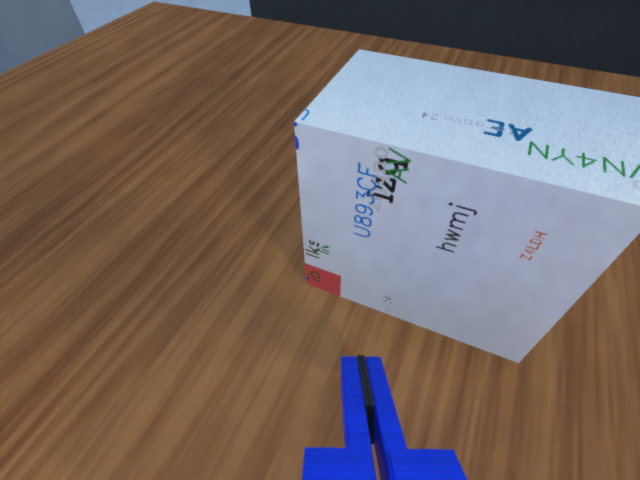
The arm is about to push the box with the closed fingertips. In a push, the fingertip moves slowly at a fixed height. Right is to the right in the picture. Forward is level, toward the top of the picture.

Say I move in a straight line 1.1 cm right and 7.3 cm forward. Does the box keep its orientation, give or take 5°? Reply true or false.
false

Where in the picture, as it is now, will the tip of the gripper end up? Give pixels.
(371, 233)

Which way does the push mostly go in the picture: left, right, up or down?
up

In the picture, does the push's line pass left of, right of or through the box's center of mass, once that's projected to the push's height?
Left of it
